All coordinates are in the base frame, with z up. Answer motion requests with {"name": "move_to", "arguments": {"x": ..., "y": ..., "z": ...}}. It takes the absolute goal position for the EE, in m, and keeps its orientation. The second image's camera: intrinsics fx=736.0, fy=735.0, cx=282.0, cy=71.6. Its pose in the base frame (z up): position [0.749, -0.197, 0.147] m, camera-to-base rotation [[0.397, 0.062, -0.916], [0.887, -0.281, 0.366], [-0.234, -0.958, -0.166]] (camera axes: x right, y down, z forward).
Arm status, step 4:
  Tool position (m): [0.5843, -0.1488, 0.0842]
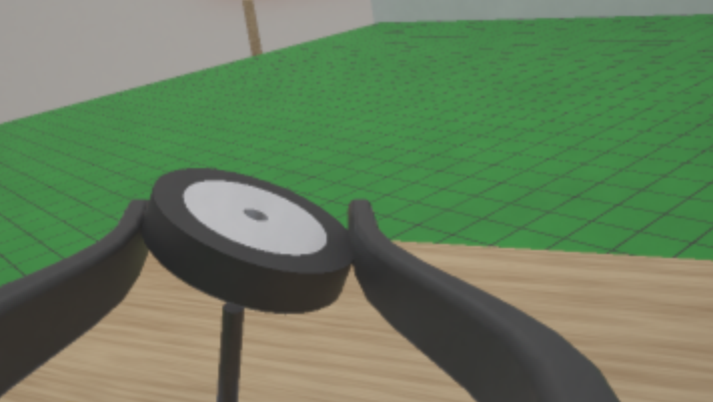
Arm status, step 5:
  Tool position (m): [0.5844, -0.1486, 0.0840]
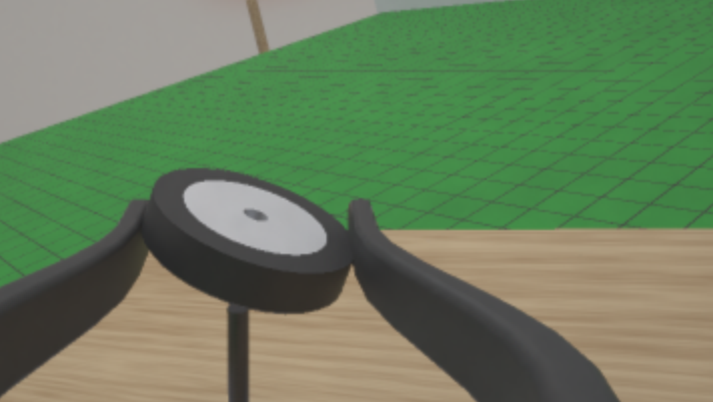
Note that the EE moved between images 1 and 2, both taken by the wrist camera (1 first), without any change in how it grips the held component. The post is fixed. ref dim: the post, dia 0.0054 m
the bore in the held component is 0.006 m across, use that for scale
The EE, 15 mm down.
{"name": "move_to", "arguments": {"x": 0.5844, "y": -0.1486, "z": 0.0690}}
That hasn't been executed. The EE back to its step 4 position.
{"name": "move_to", "arguments": {"x": 0.5843, "y": -0.1488, "z": 0.0842}}
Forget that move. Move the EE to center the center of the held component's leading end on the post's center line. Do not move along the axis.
{"name": "move_to", "arguments": {"x": 0.5818, "y": -0.1488, "z": 0.0843}}
